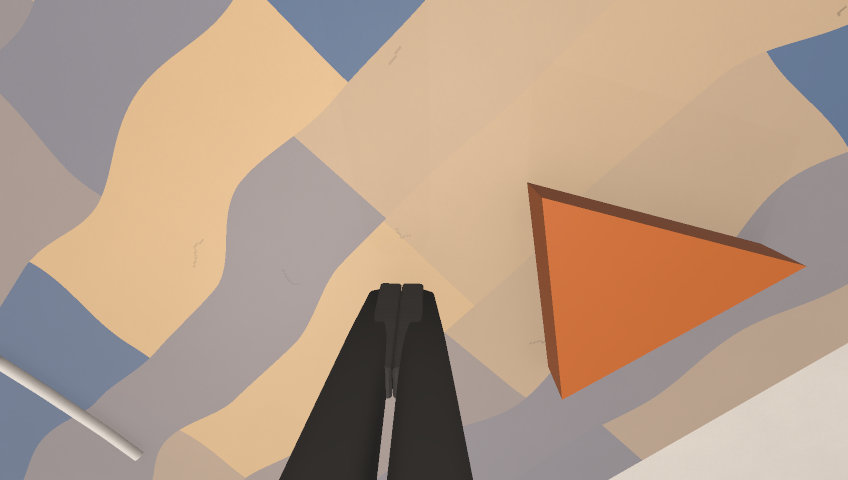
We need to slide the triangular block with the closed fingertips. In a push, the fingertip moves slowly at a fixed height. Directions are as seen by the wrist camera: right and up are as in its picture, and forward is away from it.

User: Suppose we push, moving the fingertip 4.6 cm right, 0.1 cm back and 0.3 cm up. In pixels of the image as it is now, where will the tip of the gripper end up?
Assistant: [582, 285]

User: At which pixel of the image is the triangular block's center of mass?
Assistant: [621, 283]

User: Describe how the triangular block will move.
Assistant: It slides along with almost no turn.
